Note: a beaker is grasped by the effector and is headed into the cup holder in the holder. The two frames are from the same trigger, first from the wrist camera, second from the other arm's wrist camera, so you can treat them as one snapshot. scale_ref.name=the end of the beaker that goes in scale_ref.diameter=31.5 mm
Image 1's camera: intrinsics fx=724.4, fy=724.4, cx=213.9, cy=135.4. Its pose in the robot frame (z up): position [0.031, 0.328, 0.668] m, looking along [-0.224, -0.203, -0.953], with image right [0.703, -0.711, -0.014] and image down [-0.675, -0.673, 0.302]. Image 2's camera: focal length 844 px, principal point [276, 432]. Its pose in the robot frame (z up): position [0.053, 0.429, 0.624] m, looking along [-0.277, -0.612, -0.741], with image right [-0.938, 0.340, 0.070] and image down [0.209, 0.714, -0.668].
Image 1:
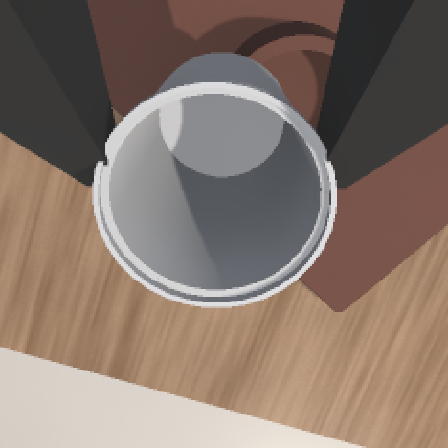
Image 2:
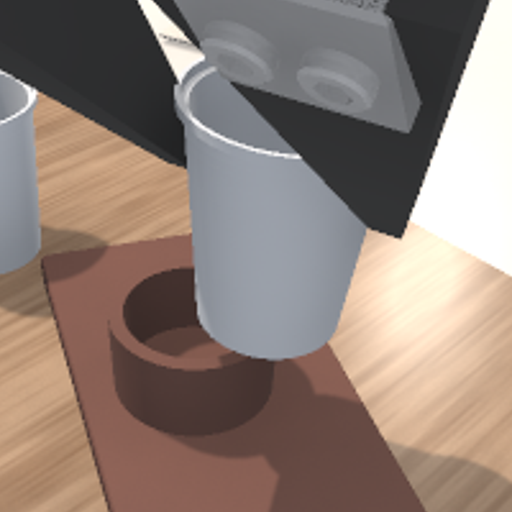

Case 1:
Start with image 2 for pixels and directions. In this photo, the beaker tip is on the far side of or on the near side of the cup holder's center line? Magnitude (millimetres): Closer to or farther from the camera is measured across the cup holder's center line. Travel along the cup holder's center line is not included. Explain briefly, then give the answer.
Image 2: tip at [268, 310], cup holder at [194, 310]
Image 1: tip at [221, 117], cup holder at [301, 115]
Let g be the gap along the axis, d the offset away from image 2's camera, and s the offset to the right in image 2
s ≈ 17.0 mm
In image 2 it looks 0.1 mm out along the axis: 0.77 g + 0.64 d - 0.03 s = 0.1
In image 1 it looks -6.2 mm out along the axis: 0.29 g + 0.95 d + 0.08 s = -6.2
Solving: g = 9.9 mm, d = -11.0 mm
Answer: Near side, 11.0 mm

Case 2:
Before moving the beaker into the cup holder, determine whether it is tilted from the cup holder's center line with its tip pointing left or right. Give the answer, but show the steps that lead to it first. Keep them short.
Tip at [268, 310]
30 mm back along its center line: [281, 191]
If it were straight, that would be at [277, 191]
The difference has a component of 4.1 px right
At about 5.11 px/mm, that's 4.1 / 5.11 = 0.8 mm
Its rear end leans asin(0.8 / 30) = 2° that way, so its tip points left
Answer: Left

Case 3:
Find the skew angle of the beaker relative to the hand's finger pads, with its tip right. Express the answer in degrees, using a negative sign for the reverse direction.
-1

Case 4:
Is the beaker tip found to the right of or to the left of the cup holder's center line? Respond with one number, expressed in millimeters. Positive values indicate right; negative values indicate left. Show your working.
Tip at [268, 310], cup holder at [194, 310]
Gap along the axis ≈ 10.2 mm
Pushed straight in, it lands at [265, 344]
Its miss has a component of 72.6 px right
Scale that way ≈ 4.28 px/mm
Offset = 72.6 / 4.28 = 17.0 mm
Answer: +17.0
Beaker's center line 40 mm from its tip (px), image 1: [215, 180]
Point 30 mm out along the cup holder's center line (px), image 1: [316, 154]
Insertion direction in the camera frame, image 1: [0.01, -0.30, 0.95]
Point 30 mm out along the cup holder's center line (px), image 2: [193, 200]
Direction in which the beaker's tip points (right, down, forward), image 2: [-0.10, 0.67, 0.74]
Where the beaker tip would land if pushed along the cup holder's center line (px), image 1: [221, 106]
